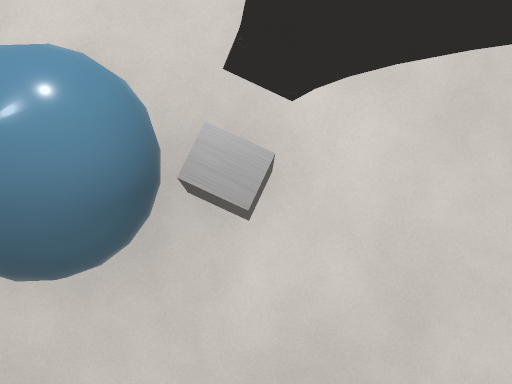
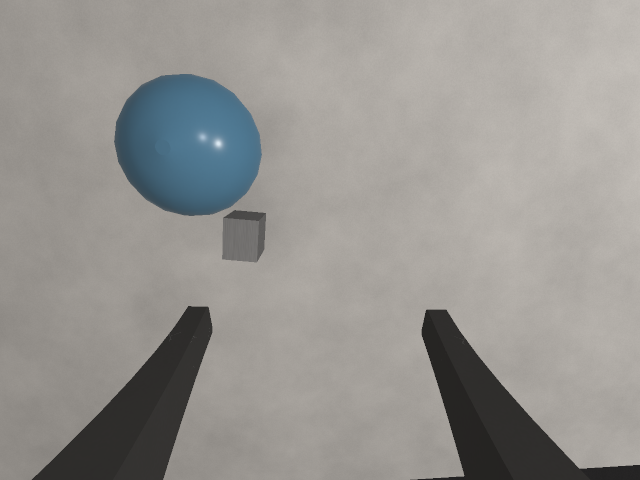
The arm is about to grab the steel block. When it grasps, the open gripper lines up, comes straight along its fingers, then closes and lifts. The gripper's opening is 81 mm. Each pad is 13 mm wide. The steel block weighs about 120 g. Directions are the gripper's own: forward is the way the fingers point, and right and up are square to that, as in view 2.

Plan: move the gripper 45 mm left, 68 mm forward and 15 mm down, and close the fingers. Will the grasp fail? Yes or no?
Yes
